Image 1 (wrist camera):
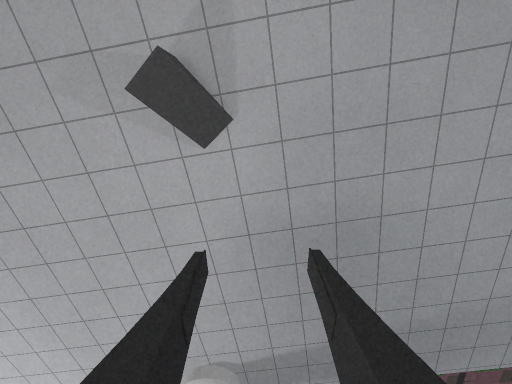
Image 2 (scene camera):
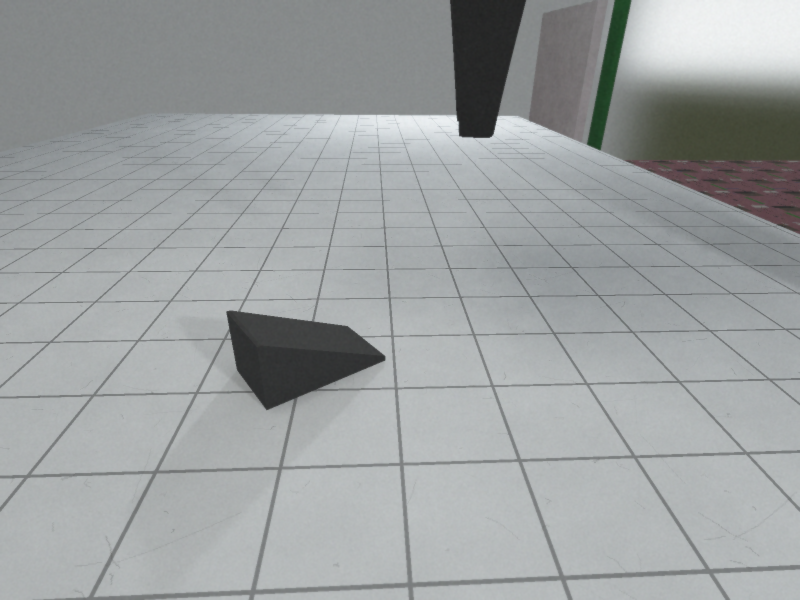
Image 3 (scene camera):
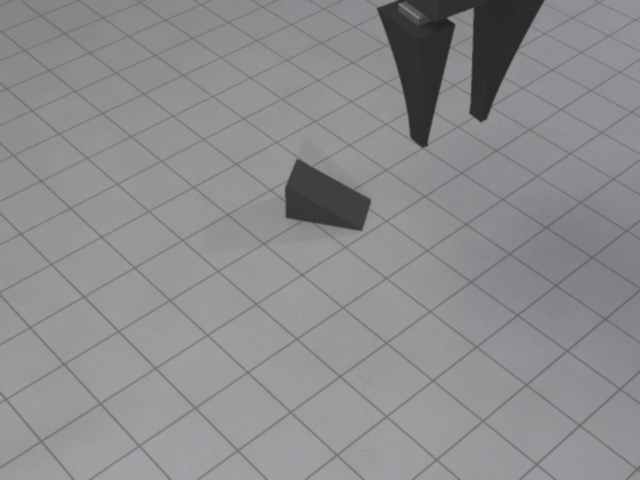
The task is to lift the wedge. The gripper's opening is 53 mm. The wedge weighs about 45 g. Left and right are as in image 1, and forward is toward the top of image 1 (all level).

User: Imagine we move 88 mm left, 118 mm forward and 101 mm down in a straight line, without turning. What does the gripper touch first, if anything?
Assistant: The wedge
